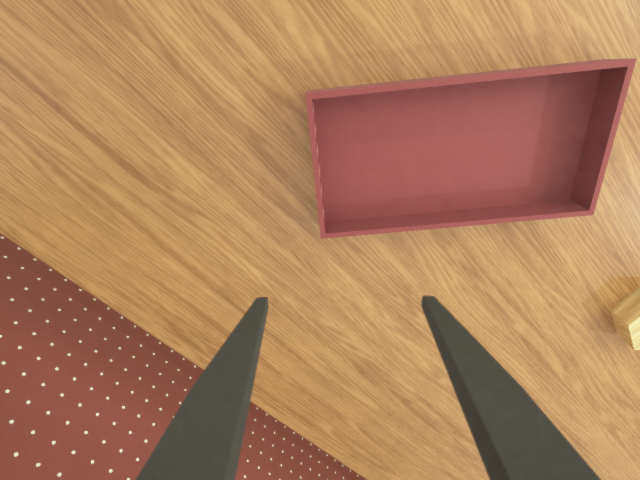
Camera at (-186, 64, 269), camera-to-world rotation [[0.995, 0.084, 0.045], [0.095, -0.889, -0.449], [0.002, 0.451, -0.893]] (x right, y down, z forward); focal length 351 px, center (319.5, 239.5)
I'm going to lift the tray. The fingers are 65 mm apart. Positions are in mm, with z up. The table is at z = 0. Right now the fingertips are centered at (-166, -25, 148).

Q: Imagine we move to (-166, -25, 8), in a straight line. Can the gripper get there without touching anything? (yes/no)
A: yes

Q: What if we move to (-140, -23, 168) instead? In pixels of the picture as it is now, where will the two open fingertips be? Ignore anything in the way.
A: (332, 334) and (507, 333)

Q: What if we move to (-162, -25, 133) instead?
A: (281, 281) and (421, 280)
